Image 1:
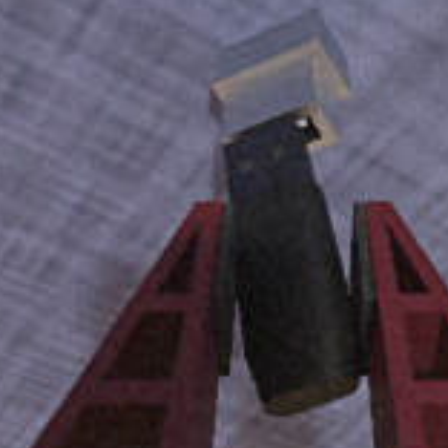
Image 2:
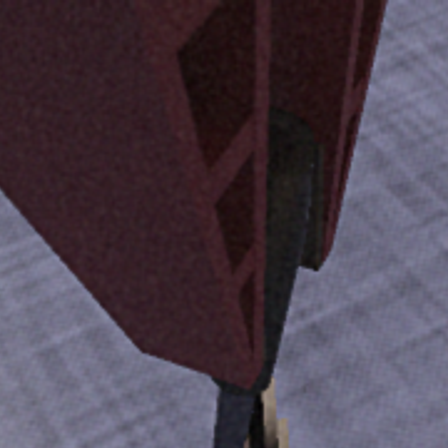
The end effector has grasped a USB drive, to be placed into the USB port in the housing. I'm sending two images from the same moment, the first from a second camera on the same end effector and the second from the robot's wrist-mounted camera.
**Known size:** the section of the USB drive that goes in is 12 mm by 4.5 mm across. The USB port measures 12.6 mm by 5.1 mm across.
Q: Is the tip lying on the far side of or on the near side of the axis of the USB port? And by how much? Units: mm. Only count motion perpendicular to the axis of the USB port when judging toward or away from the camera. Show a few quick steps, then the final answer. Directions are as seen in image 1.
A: Image 1: tip at (263, 137), USB port at (280, 140)
Image 2: tip at (229, 423), USB port at (247, 419)
Let g be the gap along the axis, d the offset away from image 1's camera, and s the offset to the right in image 1
s ≈ -2.6 mm
In image 1 it looks -0.4 mm out along the axis: 0.66 g + 0.75 d + 0.01 s = -0.4
In image 2 it looks -0.3 mm out along the axis: 0.63 g - 0.43 d + 0.65 s = -0.3
Solving: g = 1.2 mm, d = -1.5 mm
So: 1.5 mm to the near side
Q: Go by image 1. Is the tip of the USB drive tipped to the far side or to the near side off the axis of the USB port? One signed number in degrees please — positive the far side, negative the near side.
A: -9
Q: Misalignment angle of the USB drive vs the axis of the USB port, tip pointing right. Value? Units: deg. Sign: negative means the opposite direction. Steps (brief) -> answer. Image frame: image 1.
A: Tip at (263, 137)
30 mm back along its center line: (298, 327)
If it were straight, that would be at (253, 308)
The difference has a component of 47.0 px right
At about 8.41 px/mm, that's 47.0 / 8.41 = 5.6 mm
Its back end leans asin(5.6 / 30) = 11° that way, so its tip points left
So: -11
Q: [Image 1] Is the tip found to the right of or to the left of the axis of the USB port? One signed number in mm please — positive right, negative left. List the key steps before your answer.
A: Tip at (263, 137), USB port at (280, 140)
Gap along the axis ≈ 1.2 mm
Pushed straight in, it lands at (263, 132)
Its miss has a component of 17.0 px left
Scale that way ≈ 6.43 px/mm
Offset = 17.0 / 6.43 = 2.6 mm
So: -2.6
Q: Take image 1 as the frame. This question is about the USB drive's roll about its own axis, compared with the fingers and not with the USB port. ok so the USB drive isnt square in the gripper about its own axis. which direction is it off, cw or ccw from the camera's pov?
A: ccw
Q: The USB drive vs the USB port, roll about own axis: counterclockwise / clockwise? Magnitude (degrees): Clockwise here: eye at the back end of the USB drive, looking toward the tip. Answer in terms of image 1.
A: 5 degrees clockwise
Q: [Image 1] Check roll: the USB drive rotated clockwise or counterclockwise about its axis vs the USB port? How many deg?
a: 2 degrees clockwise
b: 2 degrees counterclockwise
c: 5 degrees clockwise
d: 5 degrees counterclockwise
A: c
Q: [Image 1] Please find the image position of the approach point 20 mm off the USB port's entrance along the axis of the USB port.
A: (277, 242)
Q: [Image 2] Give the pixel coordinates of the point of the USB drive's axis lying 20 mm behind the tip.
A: (250, 306)
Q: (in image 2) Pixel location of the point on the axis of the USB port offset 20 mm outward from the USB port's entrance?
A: (234, 312)
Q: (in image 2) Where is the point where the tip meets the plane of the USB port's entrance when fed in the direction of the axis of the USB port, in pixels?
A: (230, 428)
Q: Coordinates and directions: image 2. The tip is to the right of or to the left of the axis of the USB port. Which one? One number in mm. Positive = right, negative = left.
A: -2.7
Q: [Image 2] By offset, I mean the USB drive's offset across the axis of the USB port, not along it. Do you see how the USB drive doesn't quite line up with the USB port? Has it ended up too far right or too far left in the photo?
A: It's ended up too far left.
